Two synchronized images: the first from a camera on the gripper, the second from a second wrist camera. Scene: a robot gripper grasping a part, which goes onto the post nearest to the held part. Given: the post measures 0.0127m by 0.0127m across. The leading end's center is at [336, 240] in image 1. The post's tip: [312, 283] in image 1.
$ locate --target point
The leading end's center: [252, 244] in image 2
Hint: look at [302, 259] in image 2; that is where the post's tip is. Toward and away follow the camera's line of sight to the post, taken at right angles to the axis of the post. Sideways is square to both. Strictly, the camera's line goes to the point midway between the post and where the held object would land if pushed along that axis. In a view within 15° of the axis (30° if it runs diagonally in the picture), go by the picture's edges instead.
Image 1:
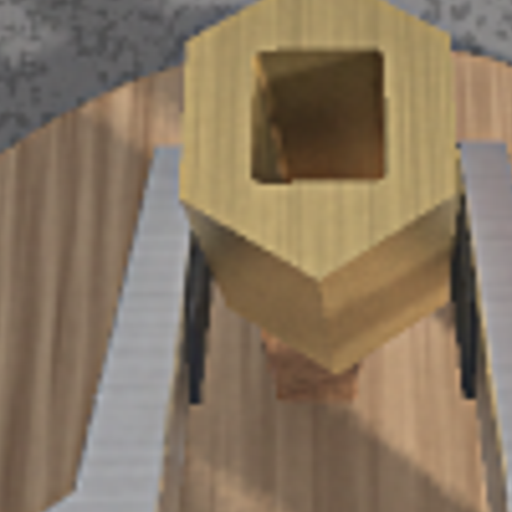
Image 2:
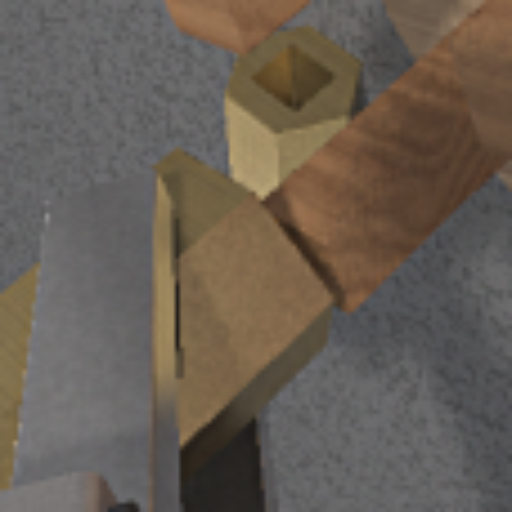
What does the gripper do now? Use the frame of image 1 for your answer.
Tilt the part's tail end 2° to the right and 2° toward the bottom of the picture, pivoting on its leading end. Move the part 3 mm to the left and 5 mm toward the bottom of the picture. Then guide it straight on.
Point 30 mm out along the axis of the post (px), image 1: [308, 230]
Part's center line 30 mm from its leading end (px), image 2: [65, 413]
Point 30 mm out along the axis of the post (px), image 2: [120, 430]
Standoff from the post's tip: 3 mm
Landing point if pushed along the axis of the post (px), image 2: [270, 228]
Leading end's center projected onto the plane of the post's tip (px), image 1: [336, 245]
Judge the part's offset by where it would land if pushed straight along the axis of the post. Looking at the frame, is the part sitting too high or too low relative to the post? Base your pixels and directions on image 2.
Too high
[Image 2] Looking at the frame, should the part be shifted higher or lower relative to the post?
Lower
